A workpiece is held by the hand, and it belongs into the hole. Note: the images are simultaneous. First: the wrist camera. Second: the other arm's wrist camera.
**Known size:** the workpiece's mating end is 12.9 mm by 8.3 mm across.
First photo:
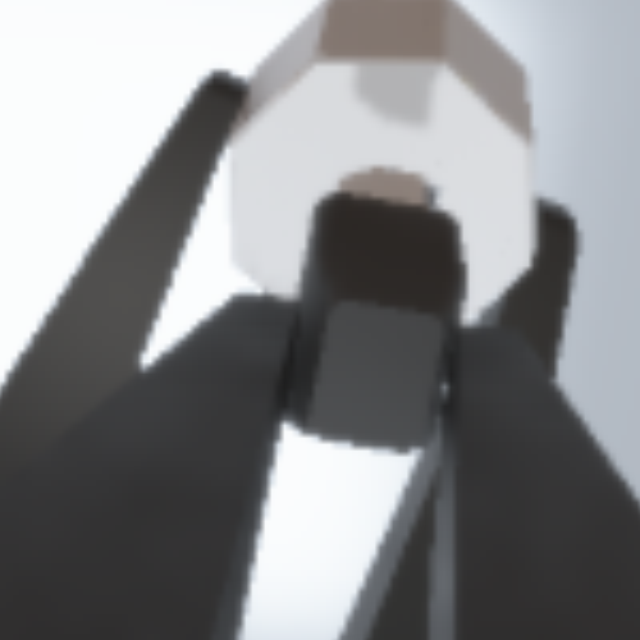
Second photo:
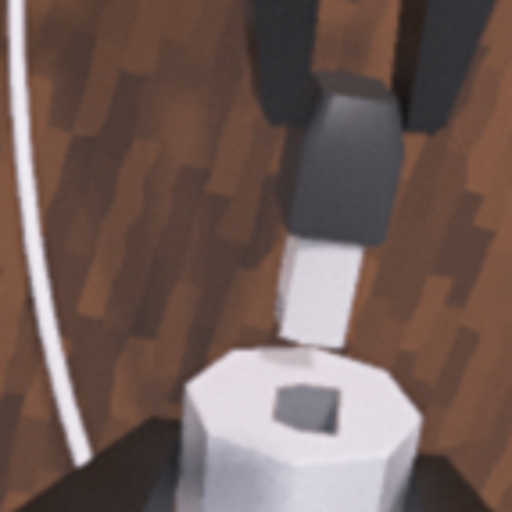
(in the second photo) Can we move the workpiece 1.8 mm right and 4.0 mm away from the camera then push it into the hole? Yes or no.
No. That move goes the wrong way. Swing the workpiece's tail end 3 degrees left, pivoting on its tip. Turn it 11 degrees clockwise, as seen from its tail end. Move the workpiece 1.8 mm right and 4.0 mm toward the camera. Then guide it straight in.
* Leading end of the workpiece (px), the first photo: (370, 226)
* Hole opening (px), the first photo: (376, 230)
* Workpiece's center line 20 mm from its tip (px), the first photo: (373, 305)
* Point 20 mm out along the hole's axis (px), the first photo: (368, 300)
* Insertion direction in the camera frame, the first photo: [-0.05, -0.32, 0.95]
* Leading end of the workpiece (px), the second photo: (306, 324)
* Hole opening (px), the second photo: (307, 407)
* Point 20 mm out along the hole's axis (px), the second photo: (324, 281)
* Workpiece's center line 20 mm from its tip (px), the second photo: (332, 195)
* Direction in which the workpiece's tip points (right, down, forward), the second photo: [-0.20, 0.87, 0.45]
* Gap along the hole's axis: 11.2 mm
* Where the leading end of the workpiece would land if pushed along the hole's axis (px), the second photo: (297, 392)
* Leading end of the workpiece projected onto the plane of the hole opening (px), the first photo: (374, 190)

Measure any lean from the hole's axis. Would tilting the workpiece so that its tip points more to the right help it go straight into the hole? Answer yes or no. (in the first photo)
yes

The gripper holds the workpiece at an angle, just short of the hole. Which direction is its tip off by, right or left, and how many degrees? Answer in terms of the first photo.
Left, 3 degrees
